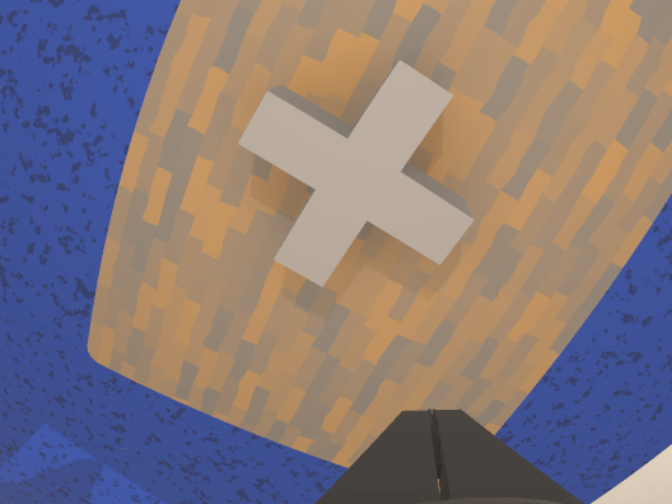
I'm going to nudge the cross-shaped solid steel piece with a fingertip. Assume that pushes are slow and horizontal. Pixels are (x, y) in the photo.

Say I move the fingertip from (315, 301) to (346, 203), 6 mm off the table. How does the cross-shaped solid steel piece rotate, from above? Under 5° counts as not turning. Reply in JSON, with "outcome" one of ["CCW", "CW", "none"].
{"outcome": "none"}

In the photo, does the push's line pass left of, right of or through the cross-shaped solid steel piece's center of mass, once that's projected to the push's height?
Through it

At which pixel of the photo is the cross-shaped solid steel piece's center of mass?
(359, 171)

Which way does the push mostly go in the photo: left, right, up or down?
up
